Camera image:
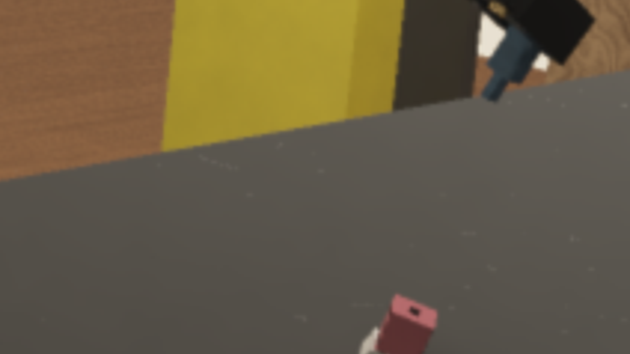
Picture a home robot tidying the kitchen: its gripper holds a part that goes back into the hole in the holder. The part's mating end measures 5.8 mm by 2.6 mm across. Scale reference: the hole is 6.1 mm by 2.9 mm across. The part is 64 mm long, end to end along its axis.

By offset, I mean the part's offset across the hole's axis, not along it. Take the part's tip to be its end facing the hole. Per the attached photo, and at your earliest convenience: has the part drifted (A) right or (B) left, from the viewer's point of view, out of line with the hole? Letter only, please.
B
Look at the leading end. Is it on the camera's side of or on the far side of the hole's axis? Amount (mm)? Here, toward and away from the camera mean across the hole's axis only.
Hard to tell from this view: somewhere between 8.0 mm to the camera's side and 3.0 mm to the far side. A closer look or another angle would help.
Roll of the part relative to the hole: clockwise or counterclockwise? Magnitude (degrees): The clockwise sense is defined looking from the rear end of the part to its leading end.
Can't tell exactly from this view: probably between 51.0° clockwise and 9.0° counterclockwise. I'd look again from closer, or from another side.
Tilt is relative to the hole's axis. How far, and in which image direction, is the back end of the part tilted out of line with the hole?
7.7° to the right
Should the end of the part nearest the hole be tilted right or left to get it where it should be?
right
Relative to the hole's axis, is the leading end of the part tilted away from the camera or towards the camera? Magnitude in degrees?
Hard to tell from this view: somewhere between 21.0° towards and 11.0° away. I'd look again from closer, or from another side.
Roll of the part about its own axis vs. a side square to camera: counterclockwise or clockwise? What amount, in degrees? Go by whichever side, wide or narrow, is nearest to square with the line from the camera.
Unclear from this view: somewhere between 63.0° clockwise and 3.0° clockwise. I'd look again from closer, or from another side.
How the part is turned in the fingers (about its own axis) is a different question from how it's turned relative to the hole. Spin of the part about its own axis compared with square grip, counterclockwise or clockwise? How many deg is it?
Hard to tell from this view: somewhere between 7.0° counterclockwise and 67.0° counterclockwise. I'd look again from closer, or from another side.
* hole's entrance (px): (414, 311)
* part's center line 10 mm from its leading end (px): (509, 65)
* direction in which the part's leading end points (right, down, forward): [-0.53, 0.84, 0.09]
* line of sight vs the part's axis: 81.2°
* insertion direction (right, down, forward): [-0.42, 0.90, 0.13]
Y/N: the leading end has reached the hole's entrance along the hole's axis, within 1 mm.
no
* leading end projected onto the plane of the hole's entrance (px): (393, 308)
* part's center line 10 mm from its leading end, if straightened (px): (504, 63)
